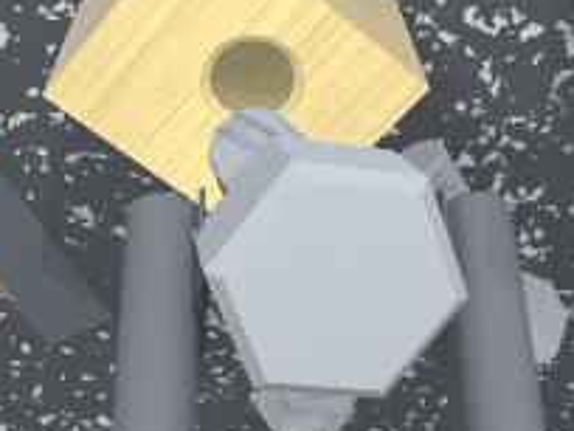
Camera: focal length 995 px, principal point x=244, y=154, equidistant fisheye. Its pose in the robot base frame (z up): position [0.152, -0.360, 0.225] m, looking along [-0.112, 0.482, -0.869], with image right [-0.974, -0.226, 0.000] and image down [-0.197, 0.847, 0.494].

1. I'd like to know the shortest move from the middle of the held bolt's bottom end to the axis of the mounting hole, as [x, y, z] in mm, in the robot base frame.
[0.1, 0.0, 0.0]
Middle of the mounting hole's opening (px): x=252, y=83

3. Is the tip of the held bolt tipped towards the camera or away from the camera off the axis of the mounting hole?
Away

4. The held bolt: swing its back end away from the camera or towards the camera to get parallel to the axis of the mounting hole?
Away
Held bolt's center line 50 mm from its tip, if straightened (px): x=257, y=342

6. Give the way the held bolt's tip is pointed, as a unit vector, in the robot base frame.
[0.05, 0.32, -0.94]
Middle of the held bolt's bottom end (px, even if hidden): x=254, y=151

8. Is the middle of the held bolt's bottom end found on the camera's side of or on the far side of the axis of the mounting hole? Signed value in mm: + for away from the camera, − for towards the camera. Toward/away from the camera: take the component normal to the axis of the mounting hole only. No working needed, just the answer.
0.0
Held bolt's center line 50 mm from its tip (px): x=306, y=232
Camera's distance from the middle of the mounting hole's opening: 19.4 cm
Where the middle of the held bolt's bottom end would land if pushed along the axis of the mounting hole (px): x=252, y=83

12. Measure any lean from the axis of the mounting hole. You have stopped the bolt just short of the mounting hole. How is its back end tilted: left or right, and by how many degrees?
Right, 7°
